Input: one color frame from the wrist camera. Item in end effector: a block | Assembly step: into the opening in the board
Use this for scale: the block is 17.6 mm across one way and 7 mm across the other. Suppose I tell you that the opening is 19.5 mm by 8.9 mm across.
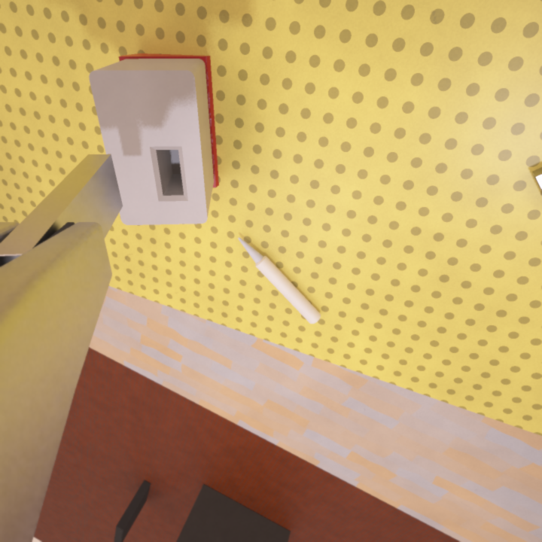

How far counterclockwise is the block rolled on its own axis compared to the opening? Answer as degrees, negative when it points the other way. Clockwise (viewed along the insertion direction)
0

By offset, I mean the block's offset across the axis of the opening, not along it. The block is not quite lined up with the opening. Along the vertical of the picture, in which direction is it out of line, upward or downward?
Upward

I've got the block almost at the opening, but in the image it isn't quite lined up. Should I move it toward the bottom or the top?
bottom
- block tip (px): (106, 181)
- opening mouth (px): (169, 174)
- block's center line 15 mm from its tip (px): (91, 200)
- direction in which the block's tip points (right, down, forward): [-0.06, -0.57, 0.82]
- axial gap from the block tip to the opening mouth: 32.9 mm
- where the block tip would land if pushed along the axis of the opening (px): (131, 151)
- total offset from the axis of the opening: 16.9 mm
